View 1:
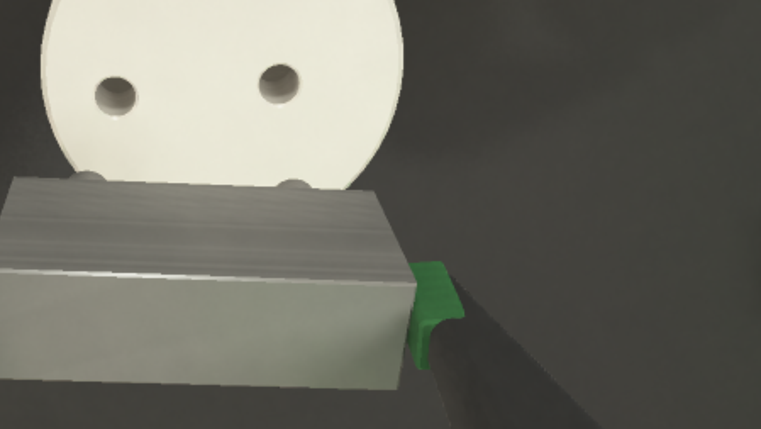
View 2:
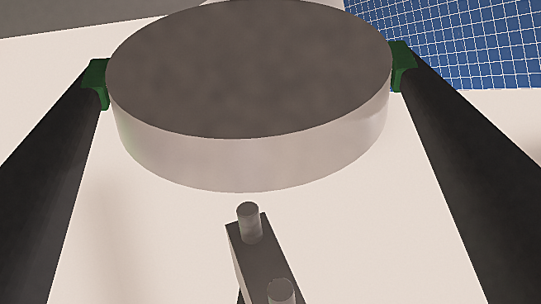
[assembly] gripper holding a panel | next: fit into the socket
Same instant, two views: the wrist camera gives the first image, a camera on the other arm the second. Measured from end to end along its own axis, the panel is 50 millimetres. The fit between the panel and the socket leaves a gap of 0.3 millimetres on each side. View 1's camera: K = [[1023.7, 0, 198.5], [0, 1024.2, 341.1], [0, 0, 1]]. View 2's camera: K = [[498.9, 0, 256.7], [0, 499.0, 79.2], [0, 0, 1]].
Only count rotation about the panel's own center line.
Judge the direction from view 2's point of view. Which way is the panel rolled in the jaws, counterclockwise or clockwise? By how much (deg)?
Counterclockwise, 7 degrees

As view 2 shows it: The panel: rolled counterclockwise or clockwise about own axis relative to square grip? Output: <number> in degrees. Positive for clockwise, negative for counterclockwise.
-7

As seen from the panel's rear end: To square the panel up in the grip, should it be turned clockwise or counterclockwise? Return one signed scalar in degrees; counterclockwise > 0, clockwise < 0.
7
